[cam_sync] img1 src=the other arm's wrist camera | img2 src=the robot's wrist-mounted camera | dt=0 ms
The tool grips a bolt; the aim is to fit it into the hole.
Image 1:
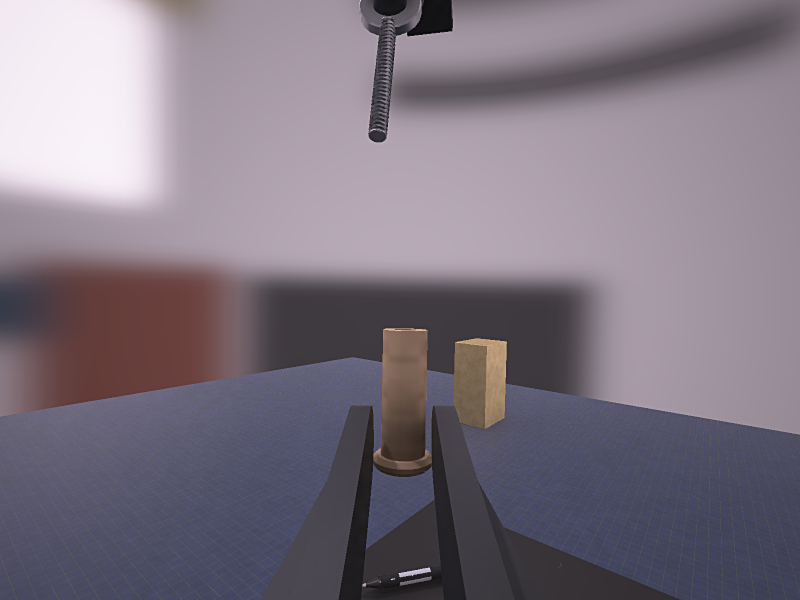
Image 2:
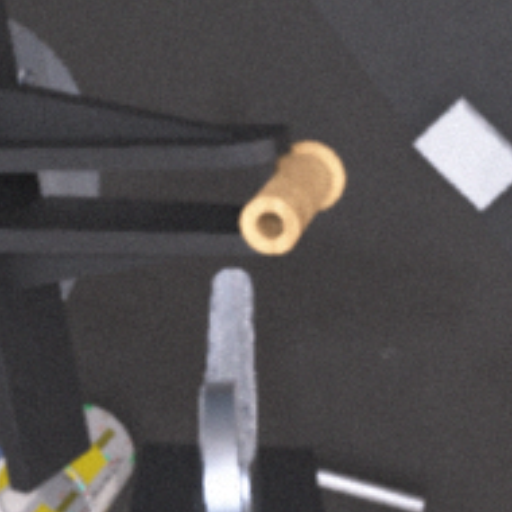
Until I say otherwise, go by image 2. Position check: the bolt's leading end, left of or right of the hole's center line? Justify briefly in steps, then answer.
Tip at (232, 285), hole at (269, 225)
Gap along the axis ≈ 39.1 mm
Pushed straight in, it lands at (316, 176)
Its miss has a component of 45.1 px right
Scale that way ≈ 7.22 px/mm
Offset = 45.1 / 7.22 = 6.2 mm
Answer: Right
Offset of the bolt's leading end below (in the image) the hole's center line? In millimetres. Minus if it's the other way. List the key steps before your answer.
Tip at (232, 285), hole at (269, 225)
Gap along the axis ≈ 39.1 mm
Pushed straight in, it lands at (316, 176)
Its miss has a component of 54.2 px up in the image
Scale that way ≈ 6.98 px/mm
Offset = 54.2 / 6.98 = 7.8 mm
Answer: -7.8
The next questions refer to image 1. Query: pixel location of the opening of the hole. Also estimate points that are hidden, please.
(405, 329)
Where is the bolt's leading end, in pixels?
(377, 136)
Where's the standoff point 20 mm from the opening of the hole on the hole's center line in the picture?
(407, 222)
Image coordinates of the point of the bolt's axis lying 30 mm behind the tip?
(388, 27)
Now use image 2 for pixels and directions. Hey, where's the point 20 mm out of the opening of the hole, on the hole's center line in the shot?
(227, 279)
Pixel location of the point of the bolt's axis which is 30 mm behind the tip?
(228, 443)
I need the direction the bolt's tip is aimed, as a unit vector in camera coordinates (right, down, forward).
[0.05, -0.28, 0.96]
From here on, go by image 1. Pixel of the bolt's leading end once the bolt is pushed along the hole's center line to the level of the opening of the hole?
(373, 326)
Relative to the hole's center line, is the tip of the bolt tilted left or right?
Left
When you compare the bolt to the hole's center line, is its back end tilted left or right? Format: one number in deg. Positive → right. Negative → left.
+3
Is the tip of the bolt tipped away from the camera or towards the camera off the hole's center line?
Towards
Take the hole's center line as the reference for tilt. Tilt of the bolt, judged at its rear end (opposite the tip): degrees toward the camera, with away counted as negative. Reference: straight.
-16°
